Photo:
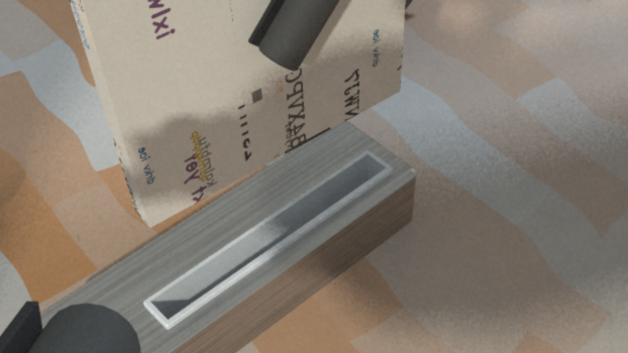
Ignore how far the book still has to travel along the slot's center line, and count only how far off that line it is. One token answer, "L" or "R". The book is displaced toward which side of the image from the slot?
R

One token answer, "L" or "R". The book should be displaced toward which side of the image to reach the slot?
L

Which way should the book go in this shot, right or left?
It should go left.

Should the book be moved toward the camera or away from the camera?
toward the camera

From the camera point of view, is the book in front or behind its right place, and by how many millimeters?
Behind, 6 mm

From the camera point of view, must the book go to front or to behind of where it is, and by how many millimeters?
To front, 6 mm

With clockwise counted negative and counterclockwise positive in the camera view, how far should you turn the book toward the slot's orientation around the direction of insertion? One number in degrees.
+5°

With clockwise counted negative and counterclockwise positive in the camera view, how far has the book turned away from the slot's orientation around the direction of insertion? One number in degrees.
-5°
